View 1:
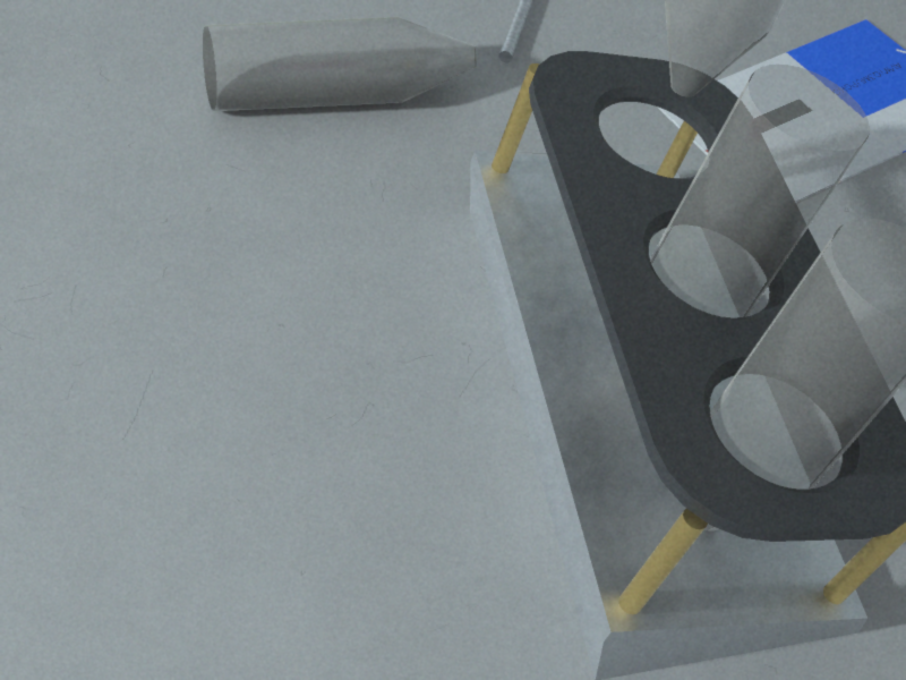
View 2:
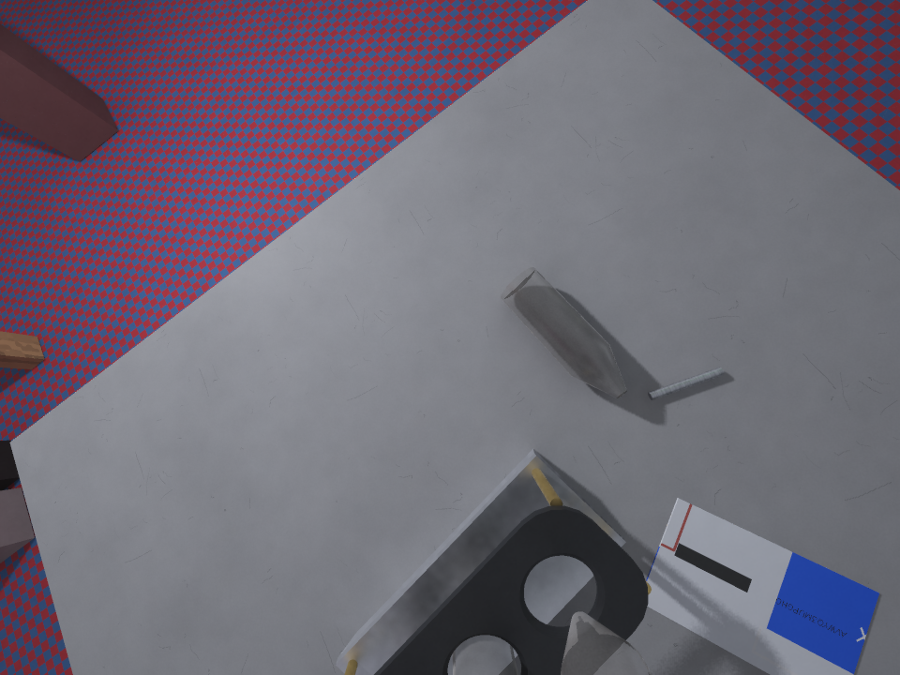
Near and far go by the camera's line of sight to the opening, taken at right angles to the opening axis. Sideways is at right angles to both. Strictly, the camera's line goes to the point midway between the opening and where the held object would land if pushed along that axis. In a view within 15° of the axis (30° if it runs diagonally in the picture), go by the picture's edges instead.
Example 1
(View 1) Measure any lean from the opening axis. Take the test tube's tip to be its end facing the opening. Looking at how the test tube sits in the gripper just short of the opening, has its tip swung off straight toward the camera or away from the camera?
Its tip has swung 3° away from the camera.

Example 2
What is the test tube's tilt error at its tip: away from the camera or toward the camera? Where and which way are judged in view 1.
The tip is off by 3° away from the camera.

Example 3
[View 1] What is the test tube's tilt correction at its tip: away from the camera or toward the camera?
The tip needs 3° toward the camera.

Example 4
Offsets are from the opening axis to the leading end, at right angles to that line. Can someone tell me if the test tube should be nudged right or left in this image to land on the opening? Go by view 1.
It should be nudged left.

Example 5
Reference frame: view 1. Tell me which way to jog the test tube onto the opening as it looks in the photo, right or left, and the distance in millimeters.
Left, 0.8 millimeters

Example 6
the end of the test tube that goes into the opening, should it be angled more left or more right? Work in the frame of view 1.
left

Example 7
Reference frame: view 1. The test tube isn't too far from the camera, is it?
Yes, it is.

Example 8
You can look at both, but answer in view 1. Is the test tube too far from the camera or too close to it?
Too far from the camera, by 2.6 mm.
